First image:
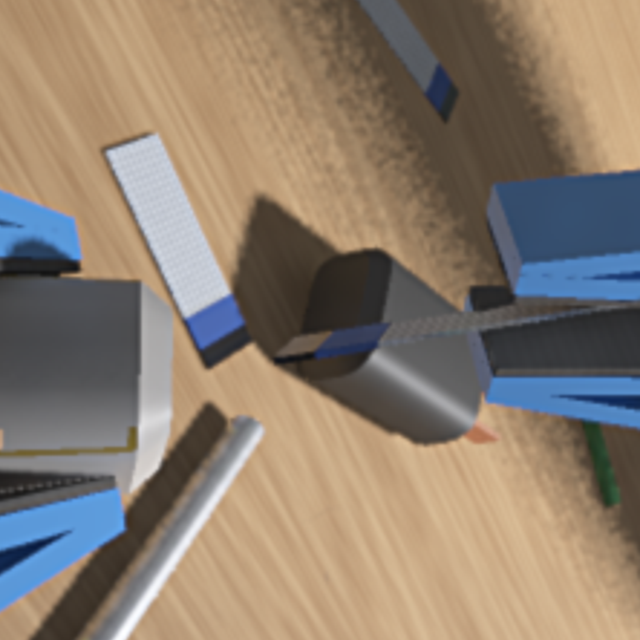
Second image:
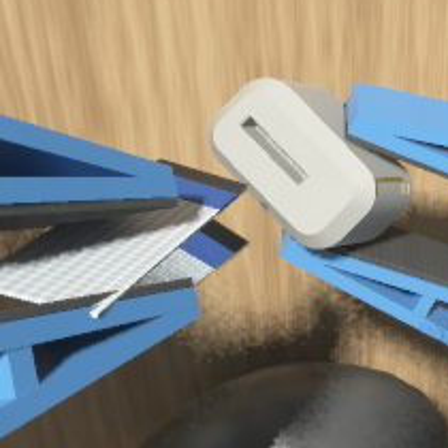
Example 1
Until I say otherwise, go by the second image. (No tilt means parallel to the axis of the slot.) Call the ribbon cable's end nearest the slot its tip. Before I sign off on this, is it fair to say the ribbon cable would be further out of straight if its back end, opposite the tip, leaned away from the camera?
No
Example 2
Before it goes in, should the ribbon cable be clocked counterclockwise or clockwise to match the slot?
clockwise
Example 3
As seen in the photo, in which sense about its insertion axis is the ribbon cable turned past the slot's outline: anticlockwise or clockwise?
anticlockwise
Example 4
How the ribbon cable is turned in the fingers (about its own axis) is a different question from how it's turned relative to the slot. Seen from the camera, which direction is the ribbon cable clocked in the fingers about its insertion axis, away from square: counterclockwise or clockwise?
clockwise
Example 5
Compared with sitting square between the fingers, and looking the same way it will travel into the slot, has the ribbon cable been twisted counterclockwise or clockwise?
clockwise
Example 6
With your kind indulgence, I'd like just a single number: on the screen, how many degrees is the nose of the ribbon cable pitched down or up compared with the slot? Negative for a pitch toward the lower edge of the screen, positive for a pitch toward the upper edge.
+19°
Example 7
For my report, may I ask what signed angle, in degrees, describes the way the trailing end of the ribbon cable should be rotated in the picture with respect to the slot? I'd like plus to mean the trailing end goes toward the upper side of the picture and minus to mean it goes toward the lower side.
+19°
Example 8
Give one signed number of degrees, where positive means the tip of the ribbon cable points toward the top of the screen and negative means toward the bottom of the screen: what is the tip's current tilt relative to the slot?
19
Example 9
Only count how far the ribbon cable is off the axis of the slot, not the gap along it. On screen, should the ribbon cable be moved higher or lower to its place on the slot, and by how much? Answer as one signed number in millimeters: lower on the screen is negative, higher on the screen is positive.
+3.7 mm
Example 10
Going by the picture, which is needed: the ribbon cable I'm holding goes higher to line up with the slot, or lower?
higher
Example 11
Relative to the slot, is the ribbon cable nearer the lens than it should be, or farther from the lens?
Farther
